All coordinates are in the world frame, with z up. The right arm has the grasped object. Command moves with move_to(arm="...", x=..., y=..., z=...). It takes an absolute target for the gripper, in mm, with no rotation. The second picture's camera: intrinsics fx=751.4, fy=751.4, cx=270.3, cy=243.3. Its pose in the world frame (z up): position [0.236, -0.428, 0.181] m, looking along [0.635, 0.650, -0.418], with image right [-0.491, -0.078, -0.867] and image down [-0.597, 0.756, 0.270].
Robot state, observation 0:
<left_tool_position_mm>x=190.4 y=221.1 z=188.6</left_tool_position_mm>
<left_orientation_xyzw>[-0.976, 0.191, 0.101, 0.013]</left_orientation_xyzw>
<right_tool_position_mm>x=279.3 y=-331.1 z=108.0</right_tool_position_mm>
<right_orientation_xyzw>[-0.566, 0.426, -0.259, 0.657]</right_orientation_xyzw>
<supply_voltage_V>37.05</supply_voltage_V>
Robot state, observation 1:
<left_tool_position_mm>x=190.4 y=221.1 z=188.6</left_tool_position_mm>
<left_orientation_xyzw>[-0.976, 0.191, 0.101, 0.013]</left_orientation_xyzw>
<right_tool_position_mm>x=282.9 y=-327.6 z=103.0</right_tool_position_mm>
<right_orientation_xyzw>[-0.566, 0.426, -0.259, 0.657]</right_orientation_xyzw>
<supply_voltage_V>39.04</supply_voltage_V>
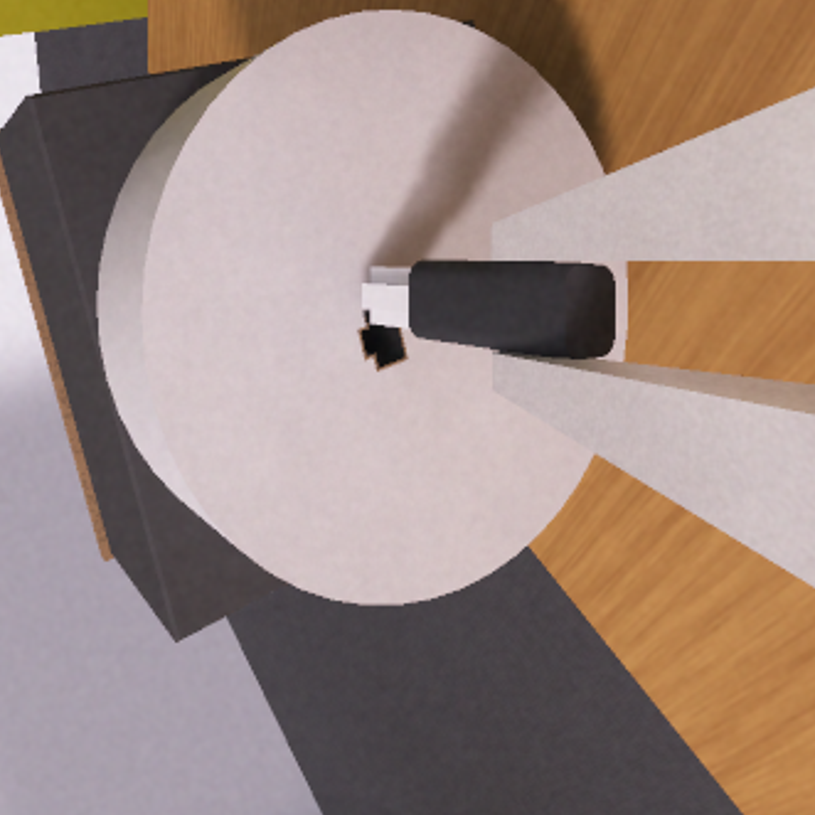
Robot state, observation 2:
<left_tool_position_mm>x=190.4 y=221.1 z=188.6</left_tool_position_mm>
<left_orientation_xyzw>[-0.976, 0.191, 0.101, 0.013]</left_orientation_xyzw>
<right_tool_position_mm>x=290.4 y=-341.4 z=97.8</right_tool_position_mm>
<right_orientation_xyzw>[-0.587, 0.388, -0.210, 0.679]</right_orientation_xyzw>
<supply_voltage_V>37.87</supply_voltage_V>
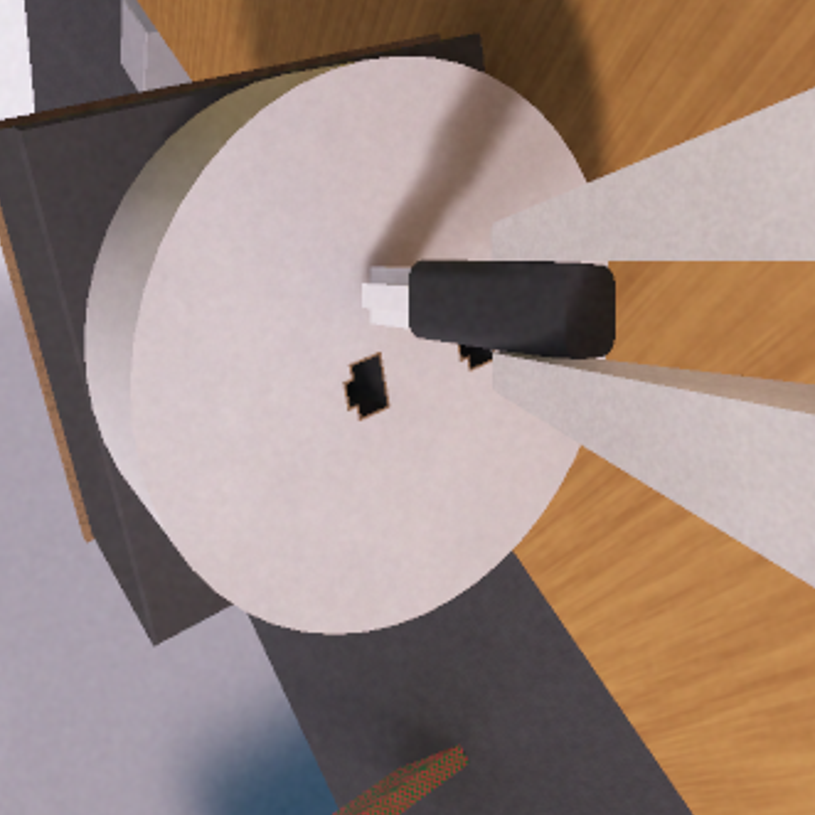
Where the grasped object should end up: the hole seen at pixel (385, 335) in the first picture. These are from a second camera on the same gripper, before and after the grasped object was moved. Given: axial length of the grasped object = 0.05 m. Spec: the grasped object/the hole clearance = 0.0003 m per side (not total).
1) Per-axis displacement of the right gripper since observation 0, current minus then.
x=11.1 y=-10.3 z=-10.2
